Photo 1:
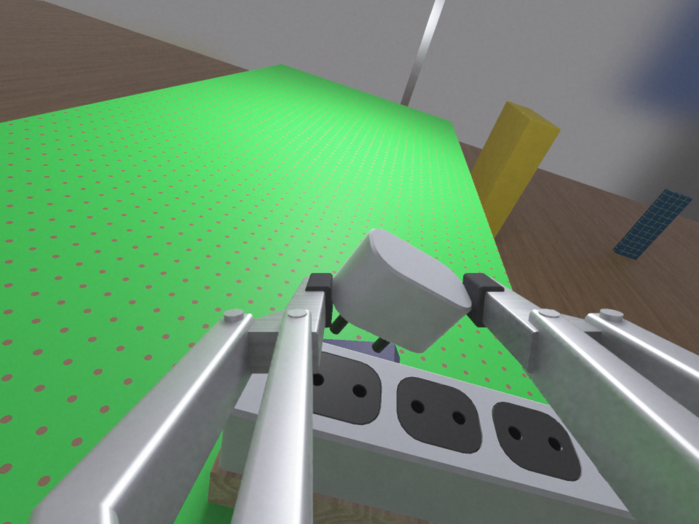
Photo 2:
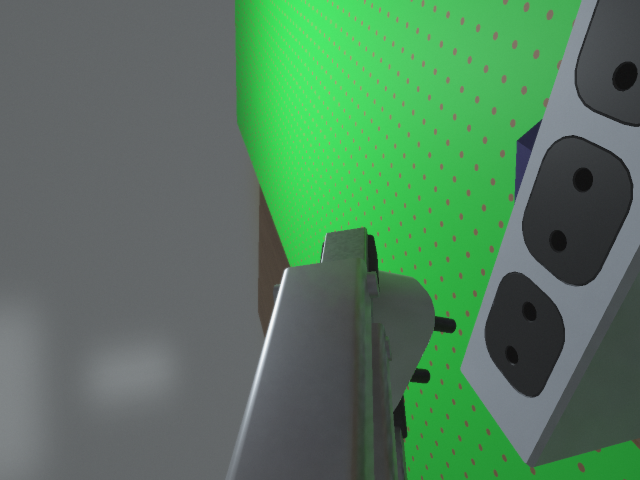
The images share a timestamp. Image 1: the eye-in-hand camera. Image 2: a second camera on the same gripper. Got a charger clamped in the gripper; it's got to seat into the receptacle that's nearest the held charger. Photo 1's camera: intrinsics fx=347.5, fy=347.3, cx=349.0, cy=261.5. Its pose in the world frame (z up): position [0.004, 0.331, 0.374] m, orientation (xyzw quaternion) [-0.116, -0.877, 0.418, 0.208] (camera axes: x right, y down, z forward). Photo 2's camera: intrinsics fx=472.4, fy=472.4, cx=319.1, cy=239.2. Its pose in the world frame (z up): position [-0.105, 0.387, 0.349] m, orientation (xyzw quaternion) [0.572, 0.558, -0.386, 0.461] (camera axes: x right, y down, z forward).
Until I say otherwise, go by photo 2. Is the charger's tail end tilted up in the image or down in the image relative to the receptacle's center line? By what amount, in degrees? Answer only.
14° up

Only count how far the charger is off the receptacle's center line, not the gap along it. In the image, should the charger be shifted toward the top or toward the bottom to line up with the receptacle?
Toward the top

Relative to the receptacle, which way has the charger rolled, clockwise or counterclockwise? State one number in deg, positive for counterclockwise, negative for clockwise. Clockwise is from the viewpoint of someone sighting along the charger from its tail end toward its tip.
7

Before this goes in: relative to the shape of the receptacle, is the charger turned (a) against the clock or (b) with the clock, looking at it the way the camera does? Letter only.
a

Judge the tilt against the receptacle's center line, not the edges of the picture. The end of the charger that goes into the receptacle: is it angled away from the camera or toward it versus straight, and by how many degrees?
Away from the camera, 11°

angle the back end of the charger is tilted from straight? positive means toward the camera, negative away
+11°

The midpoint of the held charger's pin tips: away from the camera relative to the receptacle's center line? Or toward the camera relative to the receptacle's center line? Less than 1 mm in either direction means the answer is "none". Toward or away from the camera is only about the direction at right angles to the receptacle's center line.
none

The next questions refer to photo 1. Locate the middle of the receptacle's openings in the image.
(338, 385)

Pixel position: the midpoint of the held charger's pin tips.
(355, 340)

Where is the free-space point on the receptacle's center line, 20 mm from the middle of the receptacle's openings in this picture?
(351, 355)

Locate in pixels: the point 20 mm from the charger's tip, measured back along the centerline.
(386, 305)

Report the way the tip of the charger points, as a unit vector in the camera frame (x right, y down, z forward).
[-0.55, 0.70, 0.46]

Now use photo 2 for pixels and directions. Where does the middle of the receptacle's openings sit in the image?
(520, 334)

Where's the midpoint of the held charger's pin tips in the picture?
(439, 351)

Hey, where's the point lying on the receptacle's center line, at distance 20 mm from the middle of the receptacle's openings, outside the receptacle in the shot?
(465, 344)

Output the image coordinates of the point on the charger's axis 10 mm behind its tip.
(412, 348)

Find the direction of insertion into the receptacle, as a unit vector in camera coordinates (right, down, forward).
[0.96, -0.10, 0.28]

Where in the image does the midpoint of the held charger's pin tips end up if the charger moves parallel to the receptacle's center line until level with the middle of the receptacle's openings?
(519, 337)

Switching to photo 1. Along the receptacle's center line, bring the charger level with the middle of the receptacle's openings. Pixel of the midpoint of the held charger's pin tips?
(336, 385)
